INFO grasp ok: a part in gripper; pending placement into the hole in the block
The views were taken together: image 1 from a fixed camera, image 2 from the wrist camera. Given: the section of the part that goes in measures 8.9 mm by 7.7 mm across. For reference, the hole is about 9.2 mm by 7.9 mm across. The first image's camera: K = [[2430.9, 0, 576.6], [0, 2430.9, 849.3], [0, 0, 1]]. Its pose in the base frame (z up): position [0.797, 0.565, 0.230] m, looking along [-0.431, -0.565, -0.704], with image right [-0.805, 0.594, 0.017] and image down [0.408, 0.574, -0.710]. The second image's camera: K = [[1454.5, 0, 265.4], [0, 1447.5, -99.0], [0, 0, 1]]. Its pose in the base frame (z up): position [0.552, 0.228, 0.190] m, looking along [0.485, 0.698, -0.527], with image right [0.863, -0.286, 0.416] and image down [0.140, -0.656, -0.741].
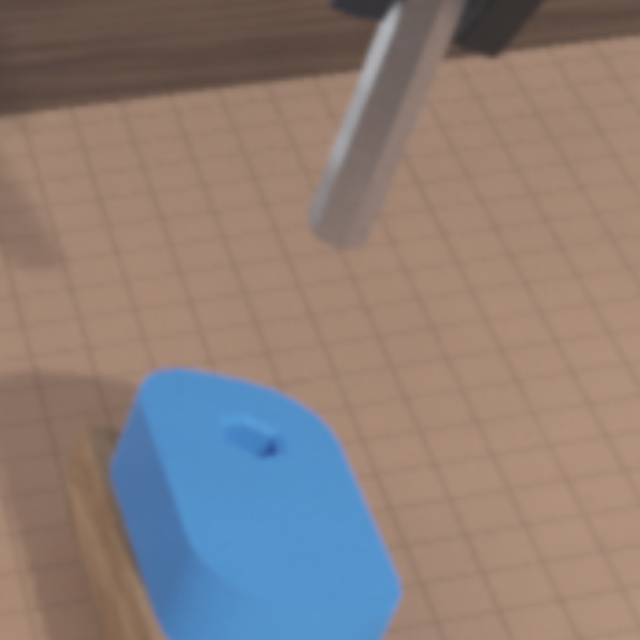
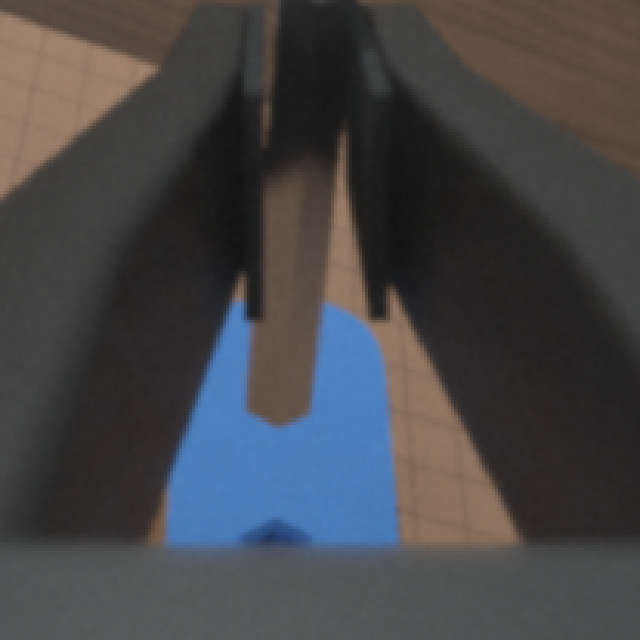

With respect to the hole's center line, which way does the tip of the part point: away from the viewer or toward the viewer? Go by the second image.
Toward
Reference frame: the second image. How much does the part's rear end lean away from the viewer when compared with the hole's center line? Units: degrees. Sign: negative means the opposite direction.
+8
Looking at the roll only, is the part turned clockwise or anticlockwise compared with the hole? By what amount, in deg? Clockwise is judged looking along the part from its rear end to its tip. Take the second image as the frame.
0 degrees
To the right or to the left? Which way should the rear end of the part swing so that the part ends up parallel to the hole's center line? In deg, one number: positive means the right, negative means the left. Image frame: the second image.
-4
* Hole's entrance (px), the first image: (252, 435)
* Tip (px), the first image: (334, 233)
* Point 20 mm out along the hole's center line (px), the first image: (300, 317)
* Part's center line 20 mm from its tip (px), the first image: (384, 110)
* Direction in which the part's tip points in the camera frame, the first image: [-0.39, 0.64, 0.66]
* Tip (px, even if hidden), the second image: (277, 402)
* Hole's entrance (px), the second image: (275, 557)
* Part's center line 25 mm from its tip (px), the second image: (293, 240)
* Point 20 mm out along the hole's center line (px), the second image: (276, 469)
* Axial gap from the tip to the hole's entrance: 33.6 mm
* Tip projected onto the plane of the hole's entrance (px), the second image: (276, 557)
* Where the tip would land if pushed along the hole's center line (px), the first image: (252, 435)
